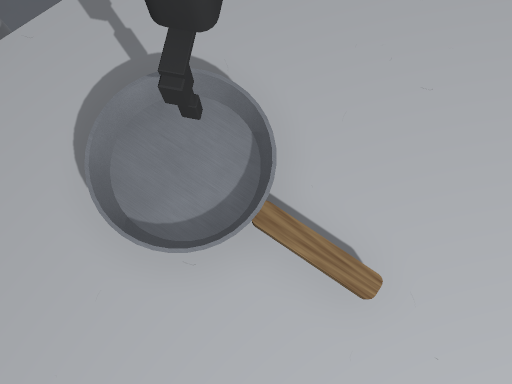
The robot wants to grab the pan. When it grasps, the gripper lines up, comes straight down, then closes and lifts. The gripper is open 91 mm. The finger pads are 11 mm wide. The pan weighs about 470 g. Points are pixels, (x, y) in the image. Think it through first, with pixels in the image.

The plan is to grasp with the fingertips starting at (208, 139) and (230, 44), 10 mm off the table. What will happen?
Way in: clear.
The fingers overlap it by 22 mm from their tips.
Width at the pads: 13 mm
Once gripped, the pads press on it about 15° from head-on.
Weight: about 470 g
Center of mass: (192, 169), 75 mm horizontally from the middle of where it's gripped
That's more twist than the pads can resist.
Answer: It swings in the fingers, since they grip too far from its center of mass.
